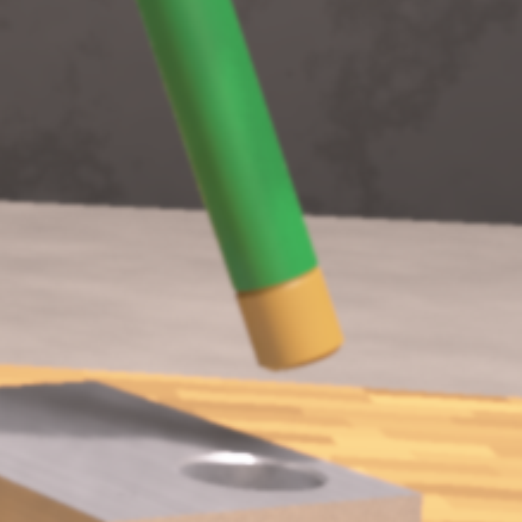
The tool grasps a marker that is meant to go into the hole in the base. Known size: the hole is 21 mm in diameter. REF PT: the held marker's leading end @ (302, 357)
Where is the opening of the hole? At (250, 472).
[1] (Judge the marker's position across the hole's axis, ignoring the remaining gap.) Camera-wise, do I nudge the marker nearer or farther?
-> nearer

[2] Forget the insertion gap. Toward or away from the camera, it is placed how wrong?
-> Too far away from the camera
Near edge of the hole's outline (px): (248, 488)
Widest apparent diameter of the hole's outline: 146 px
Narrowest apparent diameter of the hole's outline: 32 px
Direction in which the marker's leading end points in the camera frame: [0.32, 0.95, 0.03]
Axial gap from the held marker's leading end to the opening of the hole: 15.6 mm
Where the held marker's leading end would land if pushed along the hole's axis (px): (296, 459)
